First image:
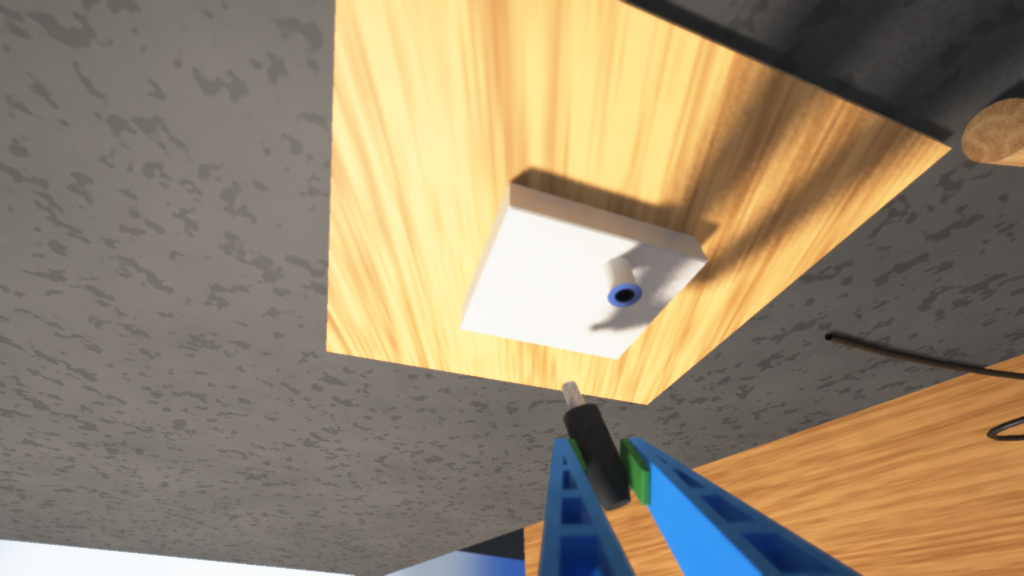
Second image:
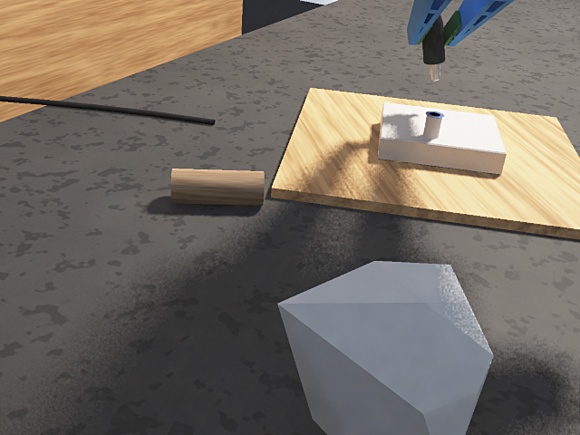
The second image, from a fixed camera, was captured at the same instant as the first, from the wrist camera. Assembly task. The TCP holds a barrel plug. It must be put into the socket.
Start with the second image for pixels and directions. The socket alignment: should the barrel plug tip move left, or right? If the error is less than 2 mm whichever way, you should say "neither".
Right

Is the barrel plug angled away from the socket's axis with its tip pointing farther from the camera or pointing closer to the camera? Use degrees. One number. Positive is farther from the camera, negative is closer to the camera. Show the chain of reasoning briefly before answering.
If it were straight, the barrel plug would be seen about 74° from end-on
It's seen about 69° from end-on
Its rear end leans 74 - 69 = 5° closer to the camera, so its tip points farther from the camera
So: 5

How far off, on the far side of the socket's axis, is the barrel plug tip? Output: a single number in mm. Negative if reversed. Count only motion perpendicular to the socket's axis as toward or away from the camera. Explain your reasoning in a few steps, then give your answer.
The second image: tip at (435, 79), socket at (434, 114)
The first image: tip at (568, 383), socket at (624, 295)
Let g be the gap along the axis, d the offset away from the second image's camera, and s the offset to the right in the second image
s ≈ -3.1 mm
In the second image it looks 19.2 mm out along the axis: 0.94 g + 0.33 d = 19.2
In the first image it looks -25.8 mm across the axis (right is positive): -0.72 d - 0.69 s = -25.8
Solving: g = 6.8 mm, d = 38.8 mm
So: 38.8

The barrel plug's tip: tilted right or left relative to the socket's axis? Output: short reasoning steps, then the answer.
Tip at (435, 79)
20 mm back along its center line: (433, 45)
If it were straight, that would be at (442, 44)
The difference has a component of 8.6 px left
At about 1.85 px/mm, that's 8.6 / 1.85 = 4.6 mm
Its rear end leans asin(4.6 / 20) = 13° that way, so its tip points right
So: Right
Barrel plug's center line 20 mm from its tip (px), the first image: (591, 439)
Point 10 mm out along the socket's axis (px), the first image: (632, 322)
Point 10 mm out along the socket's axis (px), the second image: (438, 96)
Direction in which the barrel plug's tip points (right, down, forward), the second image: [0.17, 0.84, 0.51]
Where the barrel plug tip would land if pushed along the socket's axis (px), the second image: (433, 91)
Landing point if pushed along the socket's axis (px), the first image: (565, 366)
